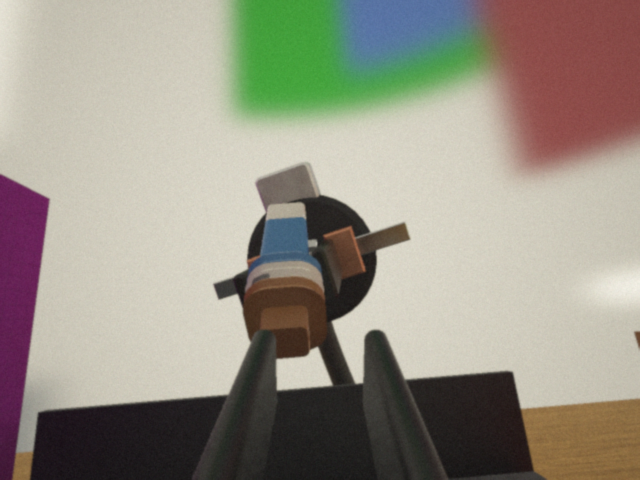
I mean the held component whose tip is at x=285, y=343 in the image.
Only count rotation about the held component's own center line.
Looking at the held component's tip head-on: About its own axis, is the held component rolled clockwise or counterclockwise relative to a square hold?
Clockwise
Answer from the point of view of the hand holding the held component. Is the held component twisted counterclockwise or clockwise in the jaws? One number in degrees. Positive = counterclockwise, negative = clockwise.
15.9
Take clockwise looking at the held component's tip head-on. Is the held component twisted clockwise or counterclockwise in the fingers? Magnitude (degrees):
15.9° clockwise
